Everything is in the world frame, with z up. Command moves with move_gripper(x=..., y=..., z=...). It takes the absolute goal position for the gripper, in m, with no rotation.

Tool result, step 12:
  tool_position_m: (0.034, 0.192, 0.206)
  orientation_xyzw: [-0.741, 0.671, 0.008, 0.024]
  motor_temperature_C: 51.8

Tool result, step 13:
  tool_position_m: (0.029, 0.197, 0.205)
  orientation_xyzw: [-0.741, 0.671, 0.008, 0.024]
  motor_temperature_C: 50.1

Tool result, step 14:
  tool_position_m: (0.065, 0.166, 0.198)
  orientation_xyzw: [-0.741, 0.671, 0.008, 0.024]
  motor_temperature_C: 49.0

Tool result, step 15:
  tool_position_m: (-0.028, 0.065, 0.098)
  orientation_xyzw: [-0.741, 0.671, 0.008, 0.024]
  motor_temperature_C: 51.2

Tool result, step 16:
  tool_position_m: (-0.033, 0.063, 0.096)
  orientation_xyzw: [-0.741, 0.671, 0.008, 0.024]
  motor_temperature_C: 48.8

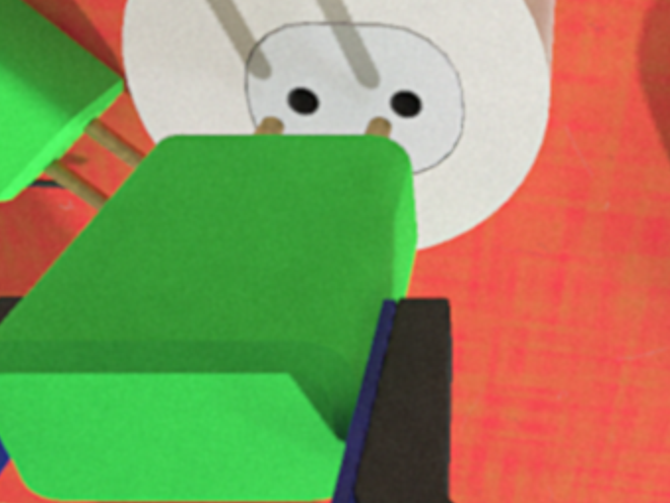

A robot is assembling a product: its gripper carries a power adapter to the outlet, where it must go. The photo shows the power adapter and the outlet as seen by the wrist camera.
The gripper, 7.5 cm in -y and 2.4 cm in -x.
move_gripper(x=-0.057, y=-0.012, z=0.096)
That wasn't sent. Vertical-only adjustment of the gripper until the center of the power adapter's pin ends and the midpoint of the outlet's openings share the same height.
move_gripper(x=-0.033, y=0.063, z=0.091)
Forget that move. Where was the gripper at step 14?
(0.065, 0.166, 0.198)
